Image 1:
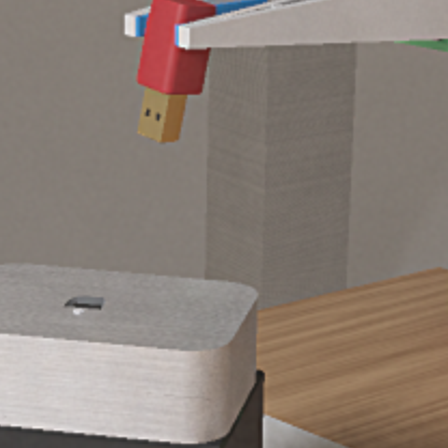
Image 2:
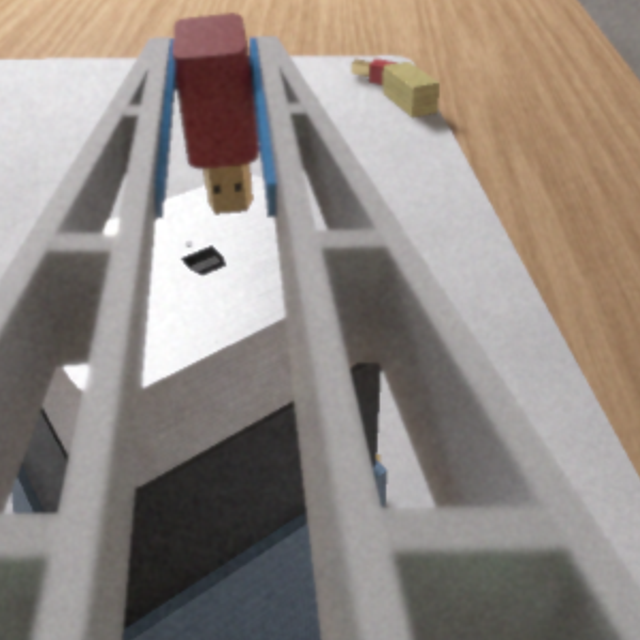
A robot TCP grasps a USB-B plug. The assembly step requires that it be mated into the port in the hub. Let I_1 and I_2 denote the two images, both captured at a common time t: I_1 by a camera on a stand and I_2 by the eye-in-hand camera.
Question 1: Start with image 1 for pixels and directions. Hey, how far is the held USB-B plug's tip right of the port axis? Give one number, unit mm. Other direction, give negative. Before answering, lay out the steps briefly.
Tip at [159, 137], port at [86, 302]
Gap along the axis ≈ 33.1 mm
Pushed straight in, it lands at [158, 271]
Its miss has a component of 71.4 px right
Scale that way ≈ 4.3 px/mm
Offset = 71.4 / 4.3 = 16.6 mm
=> 16.6

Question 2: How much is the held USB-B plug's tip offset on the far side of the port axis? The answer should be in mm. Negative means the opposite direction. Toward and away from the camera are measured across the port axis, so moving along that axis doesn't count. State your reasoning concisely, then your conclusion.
Image 1: tip at [159, 137], port at [86, 302]
Image 2: tip at [230, 199], port at [205, 261]
Let g be the gap along the axis, d the offset away from image 1's camera, and s the offset to the right in image 1
s ≈ 16.6 mm
In image 1 it looks 38.5 mm out along the axis: 0.94 g + 0.34 d - 0.01 s = 38.5
In image 2 it looks 4.6 mm across the axis (right is positive): 0.72 d - 0.69 s = 4.6
Solving: g = 33.1 mm, d = 22.3 mm
=> 22.3

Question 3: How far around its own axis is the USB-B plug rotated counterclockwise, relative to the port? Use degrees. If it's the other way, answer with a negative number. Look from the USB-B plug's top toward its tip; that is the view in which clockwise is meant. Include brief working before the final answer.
Across its tip, its midline runs from [148, 133] to [171, 142]
Matched to the port, that would run from [143, 133] to [176, 141]
So it's rolled about 32° clockwise
=> -32
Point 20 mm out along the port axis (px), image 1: [86, 218]
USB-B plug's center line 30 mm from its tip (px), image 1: [183, 13]
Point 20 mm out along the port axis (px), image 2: [203, 179]
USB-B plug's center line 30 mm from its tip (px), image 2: [210, 51]
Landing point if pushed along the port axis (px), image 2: [231, 357]
